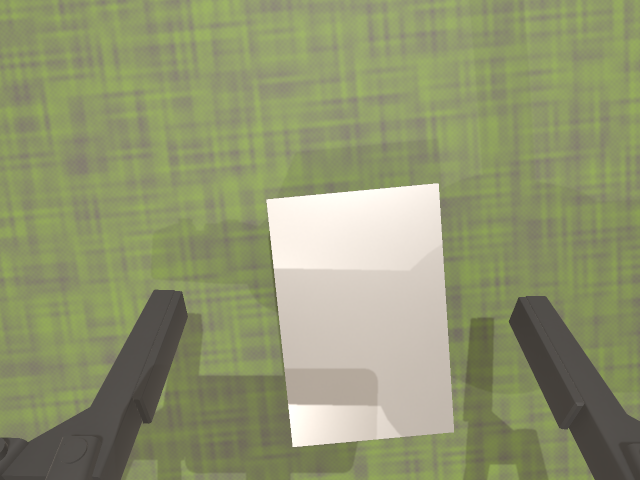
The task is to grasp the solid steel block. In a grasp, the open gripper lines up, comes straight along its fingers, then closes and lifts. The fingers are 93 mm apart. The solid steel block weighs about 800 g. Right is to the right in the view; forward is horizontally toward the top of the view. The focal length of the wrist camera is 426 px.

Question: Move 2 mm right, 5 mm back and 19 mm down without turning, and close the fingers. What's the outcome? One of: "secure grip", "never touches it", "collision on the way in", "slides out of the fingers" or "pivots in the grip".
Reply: secure grip

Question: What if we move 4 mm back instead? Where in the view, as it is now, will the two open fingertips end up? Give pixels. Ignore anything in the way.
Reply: (186, 317) and (512, 322)

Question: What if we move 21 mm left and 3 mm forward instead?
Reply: (111, 294) and (440, 300)

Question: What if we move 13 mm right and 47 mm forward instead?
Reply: (227, 135) and (568, 142)
